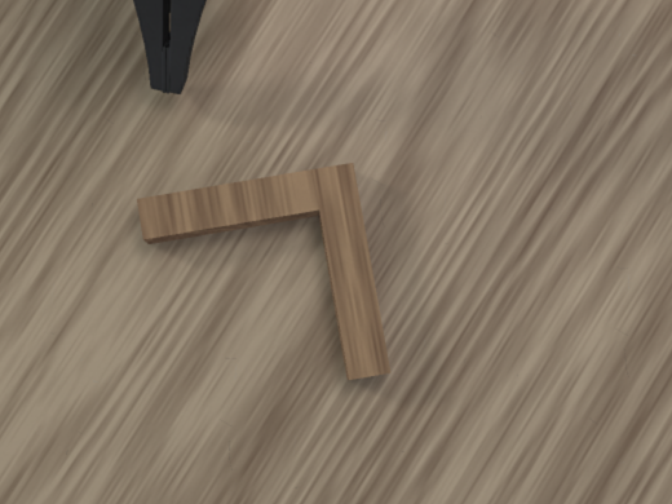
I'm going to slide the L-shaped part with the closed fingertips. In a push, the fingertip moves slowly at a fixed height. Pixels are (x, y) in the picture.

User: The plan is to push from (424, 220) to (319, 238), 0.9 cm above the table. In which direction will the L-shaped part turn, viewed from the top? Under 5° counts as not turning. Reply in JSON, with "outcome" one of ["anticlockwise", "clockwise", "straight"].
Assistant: {"outcome": "straight"}
